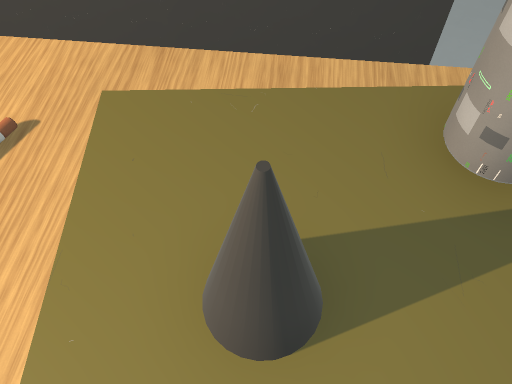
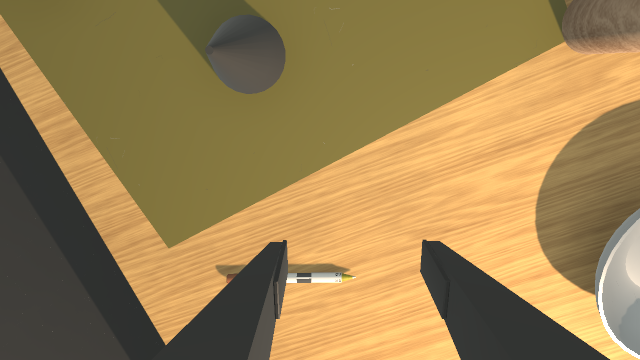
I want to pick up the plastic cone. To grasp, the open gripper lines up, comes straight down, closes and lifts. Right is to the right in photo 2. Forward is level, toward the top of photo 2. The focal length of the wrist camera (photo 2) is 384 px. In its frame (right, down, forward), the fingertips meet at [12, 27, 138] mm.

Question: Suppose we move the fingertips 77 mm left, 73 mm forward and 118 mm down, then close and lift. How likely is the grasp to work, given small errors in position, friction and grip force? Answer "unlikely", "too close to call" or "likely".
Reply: likely

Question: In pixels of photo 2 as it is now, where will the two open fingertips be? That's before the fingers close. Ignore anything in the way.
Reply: [175, 53] and [254, 52]
